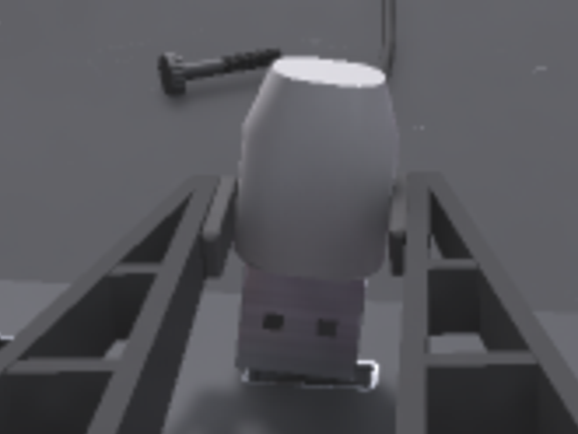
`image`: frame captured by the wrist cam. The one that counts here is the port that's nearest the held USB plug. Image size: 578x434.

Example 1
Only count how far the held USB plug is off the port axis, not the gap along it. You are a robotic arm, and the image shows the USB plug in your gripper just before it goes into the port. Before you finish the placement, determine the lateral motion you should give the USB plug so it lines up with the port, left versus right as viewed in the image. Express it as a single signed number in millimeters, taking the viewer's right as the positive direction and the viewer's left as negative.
+1.5 mm
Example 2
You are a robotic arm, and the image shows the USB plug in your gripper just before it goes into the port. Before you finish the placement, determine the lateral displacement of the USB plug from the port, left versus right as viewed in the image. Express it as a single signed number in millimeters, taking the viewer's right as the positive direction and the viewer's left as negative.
-1.5 mm
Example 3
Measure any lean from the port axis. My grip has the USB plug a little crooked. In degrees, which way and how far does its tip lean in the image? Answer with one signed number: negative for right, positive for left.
5°
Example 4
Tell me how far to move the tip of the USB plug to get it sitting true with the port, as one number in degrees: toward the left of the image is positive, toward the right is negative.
-5°
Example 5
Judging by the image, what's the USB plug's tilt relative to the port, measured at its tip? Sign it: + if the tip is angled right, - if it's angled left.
-5°
